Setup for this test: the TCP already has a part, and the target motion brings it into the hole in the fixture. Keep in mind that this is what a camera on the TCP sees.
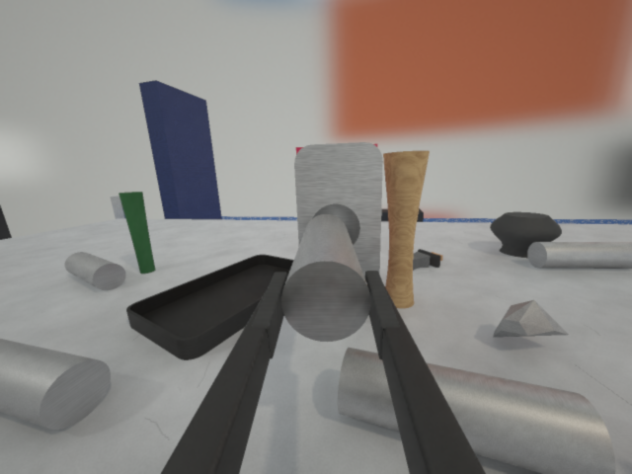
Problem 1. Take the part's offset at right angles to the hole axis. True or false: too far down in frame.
True

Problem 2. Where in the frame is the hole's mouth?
x=335, y=228

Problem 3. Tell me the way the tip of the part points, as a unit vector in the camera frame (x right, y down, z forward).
[0.04, -0.25, 0.97]

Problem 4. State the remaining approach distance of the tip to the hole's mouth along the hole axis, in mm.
Hard to tell from nearly end-on: roughly 0 to 15 mm. A side view would help.

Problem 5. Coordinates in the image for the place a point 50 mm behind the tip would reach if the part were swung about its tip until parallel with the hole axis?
x=325, y=257

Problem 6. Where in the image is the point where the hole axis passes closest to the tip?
x=335, y=230

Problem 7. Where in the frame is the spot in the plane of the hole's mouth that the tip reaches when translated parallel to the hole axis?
x=326, y=234

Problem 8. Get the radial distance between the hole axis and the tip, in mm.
7.8 mm
